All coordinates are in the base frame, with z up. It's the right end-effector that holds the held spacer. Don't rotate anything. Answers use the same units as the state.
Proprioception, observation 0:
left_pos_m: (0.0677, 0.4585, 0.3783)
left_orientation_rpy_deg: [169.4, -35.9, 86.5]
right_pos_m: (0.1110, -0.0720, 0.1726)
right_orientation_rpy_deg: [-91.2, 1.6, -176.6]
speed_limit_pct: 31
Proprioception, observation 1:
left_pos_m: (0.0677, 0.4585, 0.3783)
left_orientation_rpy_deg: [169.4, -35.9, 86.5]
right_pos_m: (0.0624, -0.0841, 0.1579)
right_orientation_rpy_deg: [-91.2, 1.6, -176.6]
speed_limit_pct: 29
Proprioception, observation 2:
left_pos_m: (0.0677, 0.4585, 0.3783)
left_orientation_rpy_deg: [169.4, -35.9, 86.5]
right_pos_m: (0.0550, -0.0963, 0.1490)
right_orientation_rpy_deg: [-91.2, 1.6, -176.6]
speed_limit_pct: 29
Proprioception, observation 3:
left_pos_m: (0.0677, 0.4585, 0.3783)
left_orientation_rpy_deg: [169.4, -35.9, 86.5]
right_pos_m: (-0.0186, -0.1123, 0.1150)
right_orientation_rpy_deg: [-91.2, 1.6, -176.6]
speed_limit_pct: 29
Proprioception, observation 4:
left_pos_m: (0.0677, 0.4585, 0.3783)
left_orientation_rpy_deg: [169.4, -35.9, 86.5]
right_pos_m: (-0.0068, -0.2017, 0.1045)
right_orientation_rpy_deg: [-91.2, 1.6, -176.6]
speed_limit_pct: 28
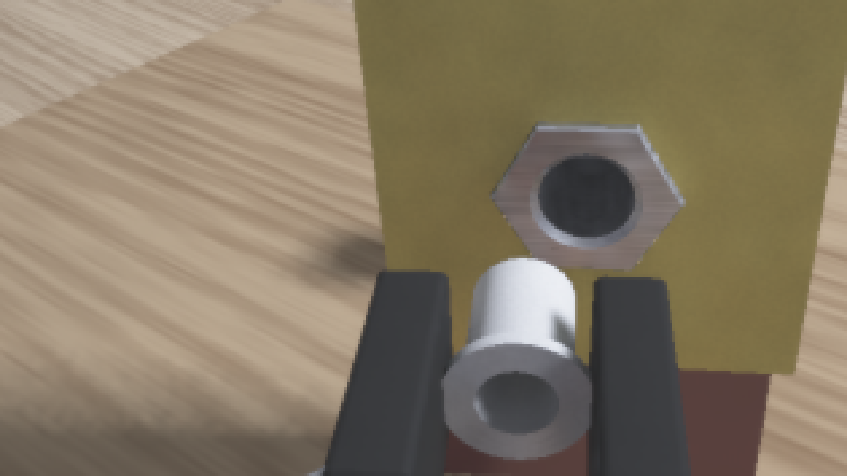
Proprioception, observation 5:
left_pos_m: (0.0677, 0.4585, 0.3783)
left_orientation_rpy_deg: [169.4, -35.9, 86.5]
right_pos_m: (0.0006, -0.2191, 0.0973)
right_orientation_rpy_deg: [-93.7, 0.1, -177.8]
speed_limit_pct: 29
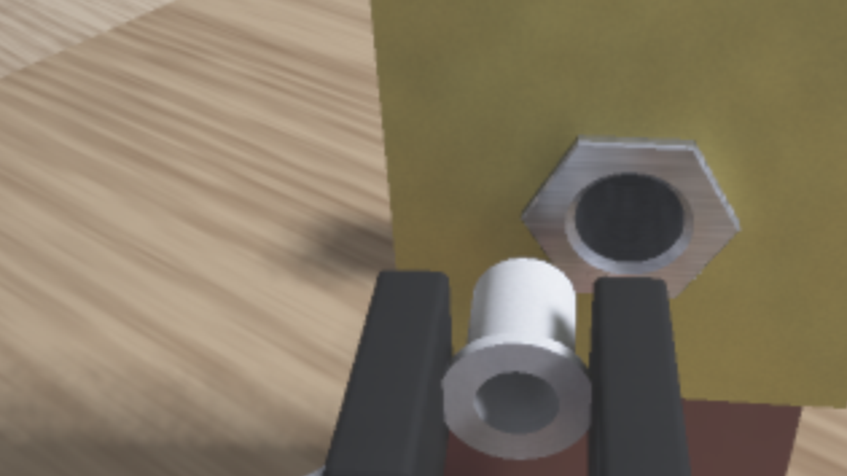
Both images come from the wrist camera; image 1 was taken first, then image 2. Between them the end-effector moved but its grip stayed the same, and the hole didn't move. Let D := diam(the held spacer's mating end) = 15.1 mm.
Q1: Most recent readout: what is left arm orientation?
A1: [169.4, -35.9, 86.5]
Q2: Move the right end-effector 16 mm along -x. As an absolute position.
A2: (-0.0154, -0.2191, 0.0973)
